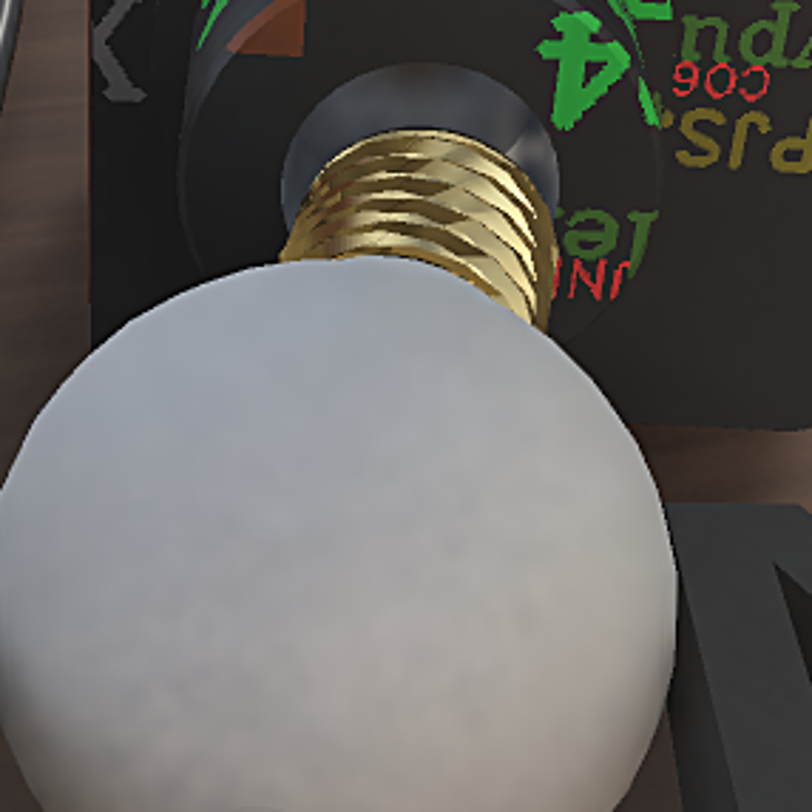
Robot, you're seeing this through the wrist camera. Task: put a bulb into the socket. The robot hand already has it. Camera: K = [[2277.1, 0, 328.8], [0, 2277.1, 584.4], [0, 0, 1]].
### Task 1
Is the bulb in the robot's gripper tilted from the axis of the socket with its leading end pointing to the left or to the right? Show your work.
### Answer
Leading end at (427, 241)
30 mm back along its center line: (312, 669)
If it were straight, that would be at (457, 671)
The difference has a component of 144.1 px to the left
At about 29.29 px/mm, that's 144.1 / 29.29 = 4.9 mm
Its tail end leans asin(4.9 / 30) = 9° that way, so its leading end points to the right
Final answer: right

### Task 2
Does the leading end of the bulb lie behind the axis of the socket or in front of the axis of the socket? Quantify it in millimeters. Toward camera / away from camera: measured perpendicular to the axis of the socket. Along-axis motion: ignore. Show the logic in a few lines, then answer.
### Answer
Leading end at (427, 241), socket at (420, 192)
Gap along the axis ≈ 4.2 mm
Pushed straight in, it lands at (423, 196)
Its miss has a component of 5.1 px away from the viewer
Scale that way ≈ 19.53 px/mm
Offset = 5.1 / 19.53 = 0.3 mm
Final answer: 0.3 mm behind

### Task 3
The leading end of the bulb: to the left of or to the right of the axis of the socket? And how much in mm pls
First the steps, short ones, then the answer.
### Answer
Leading end at (427, 241), socket at (420, 192)
Gap along the axis ≈ 4.2 mm
Pushed straight in, it lands at (423, 196)
Its miss has a component of 3.4 px to the right
Scale that way ≈ 21.81 px/mm
Offset = 3.4 / 21.81 = 0.2 mm
Final answer: 0.2 mm right

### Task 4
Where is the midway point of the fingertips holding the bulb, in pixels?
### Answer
(329, 557)

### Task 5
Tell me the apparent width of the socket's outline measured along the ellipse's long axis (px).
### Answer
278

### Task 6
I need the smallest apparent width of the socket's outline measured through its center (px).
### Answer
248

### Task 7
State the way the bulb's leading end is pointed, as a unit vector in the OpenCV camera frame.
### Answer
[0.16, -0.61, 0.78]

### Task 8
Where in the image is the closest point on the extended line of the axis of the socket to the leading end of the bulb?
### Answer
(423, 236)
